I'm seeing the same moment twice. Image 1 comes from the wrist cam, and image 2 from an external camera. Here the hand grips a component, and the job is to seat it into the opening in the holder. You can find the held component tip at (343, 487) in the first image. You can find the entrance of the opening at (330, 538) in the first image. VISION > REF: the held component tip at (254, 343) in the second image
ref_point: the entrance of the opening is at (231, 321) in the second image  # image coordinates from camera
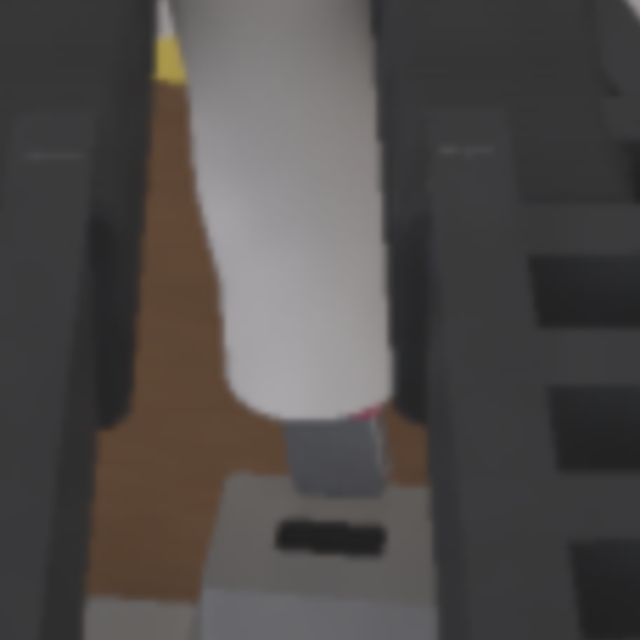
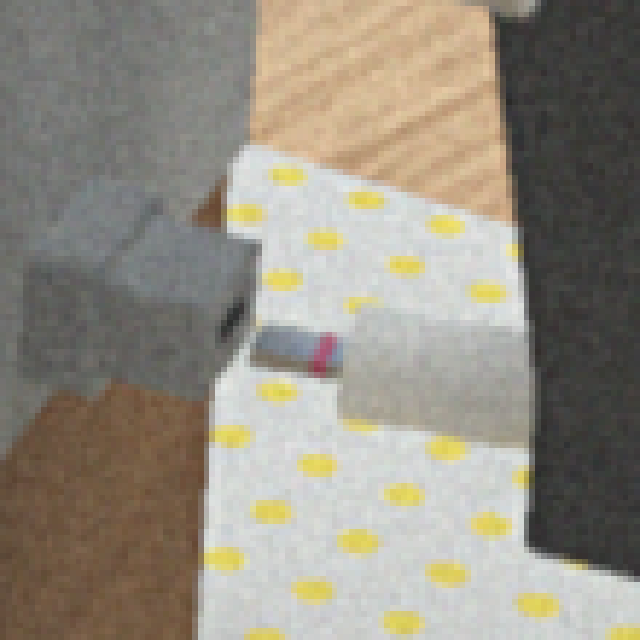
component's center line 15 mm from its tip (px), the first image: (309, 260)
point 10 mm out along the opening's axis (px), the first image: (331, 390)
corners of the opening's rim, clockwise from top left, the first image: (279, 517), (388, 525), (383, 559), (271, 550)
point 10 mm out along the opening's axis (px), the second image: (340, 348)
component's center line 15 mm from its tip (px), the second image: (425, 374)
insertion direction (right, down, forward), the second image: [-0.91, -0.27, 0.32]
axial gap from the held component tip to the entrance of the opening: 2.5 mm
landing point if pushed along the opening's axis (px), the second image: (227, 337)
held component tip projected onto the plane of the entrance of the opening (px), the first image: (343, 523)
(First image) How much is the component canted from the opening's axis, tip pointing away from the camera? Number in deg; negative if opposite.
-0.7
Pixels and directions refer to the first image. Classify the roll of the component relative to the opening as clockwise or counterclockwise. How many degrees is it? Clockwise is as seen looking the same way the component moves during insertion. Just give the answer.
5.9° clockwise
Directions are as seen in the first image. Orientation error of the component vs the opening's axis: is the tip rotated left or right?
right
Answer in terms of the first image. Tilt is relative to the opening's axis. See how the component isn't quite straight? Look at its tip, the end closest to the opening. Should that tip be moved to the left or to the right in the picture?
Left
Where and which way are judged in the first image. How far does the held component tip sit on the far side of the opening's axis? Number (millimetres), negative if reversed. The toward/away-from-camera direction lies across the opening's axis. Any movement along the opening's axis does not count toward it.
1.2
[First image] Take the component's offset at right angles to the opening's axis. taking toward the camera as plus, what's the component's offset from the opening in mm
-1.2 mm
